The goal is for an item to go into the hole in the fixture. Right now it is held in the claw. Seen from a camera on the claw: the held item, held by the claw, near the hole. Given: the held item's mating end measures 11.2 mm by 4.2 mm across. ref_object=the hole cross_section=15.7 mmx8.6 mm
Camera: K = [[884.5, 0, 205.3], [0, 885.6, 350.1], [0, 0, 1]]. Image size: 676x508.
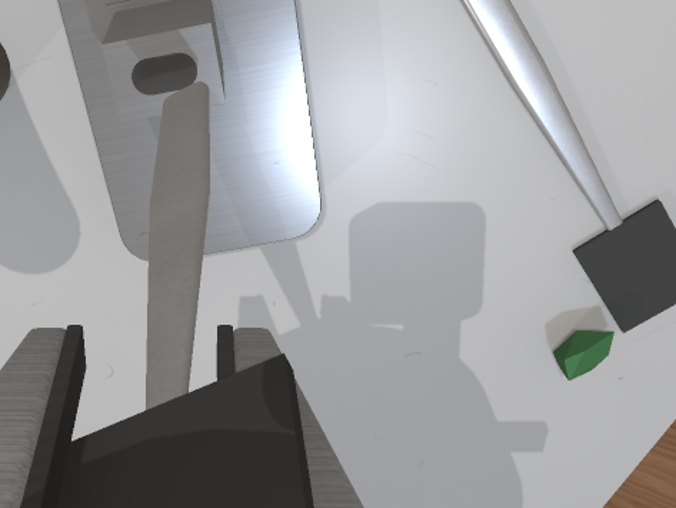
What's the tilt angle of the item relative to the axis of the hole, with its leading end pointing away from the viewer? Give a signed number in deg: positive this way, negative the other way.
0
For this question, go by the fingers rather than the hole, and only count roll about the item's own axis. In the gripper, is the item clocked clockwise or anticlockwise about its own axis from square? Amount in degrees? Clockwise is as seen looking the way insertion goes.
Anticlockwise, 27 degrees
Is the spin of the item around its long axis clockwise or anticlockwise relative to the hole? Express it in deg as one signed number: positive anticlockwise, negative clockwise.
+16
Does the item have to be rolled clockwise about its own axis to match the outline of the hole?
Yes
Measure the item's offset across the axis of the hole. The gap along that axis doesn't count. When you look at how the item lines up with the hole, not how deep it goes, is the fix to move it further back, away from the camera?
No
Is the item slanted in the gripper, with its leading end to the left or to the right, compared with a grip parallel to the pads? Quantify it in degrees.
0 degrees
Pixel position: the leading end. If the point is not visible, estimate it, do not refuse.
[186, 92]
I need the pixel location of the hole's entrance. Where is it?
[164, 74]
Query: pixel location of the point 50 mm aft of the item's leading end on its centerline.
[181, 171]
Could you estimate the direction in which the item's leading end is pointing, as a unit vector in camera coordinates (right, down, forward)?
[0.00, -0.53, 0.85]
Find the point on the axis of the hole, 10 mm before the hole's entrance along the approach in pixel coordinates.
[162, 86]
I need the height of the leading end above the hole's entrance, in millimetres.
6.4 mm
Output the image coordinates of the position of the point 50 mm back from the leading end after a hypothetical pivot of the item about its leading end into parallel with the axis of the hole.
[181, 171]
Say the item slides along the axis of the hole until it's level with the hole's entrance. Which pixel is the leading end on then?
[186, 85]
